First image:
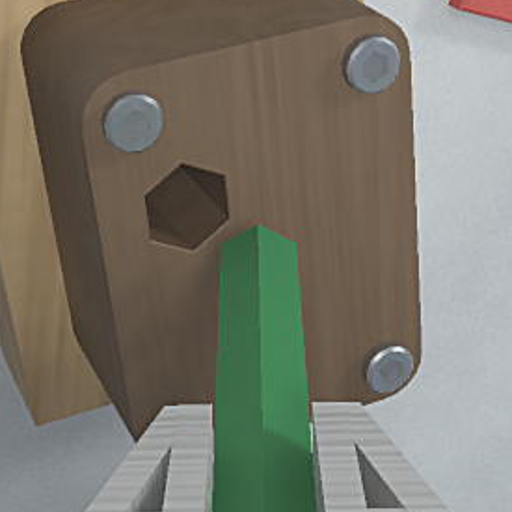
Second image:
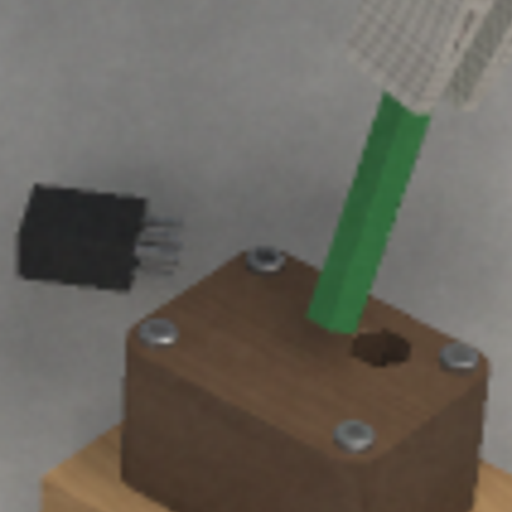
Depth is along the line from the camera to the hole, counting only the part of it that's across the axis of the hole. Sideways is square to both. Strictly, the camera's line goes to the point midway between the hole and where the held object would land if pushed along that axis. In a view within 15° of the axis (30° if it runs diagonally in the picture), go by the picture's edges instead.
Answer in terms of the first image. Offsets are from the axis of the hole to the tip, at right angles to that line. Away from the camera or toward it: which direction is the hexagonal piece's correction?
Toward the camera.
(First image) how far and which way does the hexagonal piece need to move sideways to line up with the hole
1.9 mm left
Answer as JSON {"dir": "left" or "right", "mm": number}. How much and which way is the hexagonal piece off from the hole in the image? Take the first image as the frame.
{"dir": "right", "mm": 1.9}
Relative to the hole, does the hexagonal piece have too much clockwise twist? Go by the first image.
Yes.
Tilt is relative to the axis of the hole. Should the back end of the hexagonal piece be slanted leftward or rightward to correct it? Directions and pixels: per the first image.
It should be slanted rightward.
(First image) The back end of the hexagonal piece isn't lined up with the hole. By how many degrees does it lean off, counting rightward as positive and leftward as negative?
-17°
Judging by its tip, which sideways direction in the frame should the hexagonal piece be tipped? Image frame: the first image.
Left
